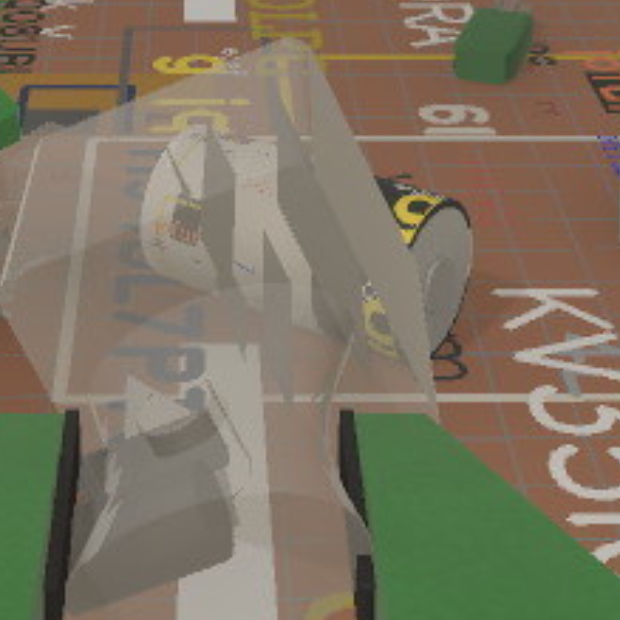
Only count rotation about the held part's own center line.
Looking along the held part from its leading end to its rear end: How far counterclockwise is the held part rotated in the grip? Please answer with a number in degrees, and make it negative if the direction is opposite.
-25
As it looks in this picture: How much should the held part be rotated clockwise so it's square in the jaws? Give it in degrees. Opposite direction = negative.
25
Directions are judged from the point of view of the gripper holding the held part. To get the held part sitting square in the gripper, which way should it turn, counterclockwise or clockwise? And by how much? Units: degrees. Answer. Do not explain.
clockwise, 25 degrees
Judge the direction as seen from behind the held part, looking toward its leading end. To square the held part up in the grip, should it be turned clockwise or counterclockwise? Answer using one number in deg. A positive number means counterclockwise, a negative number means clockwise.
-25
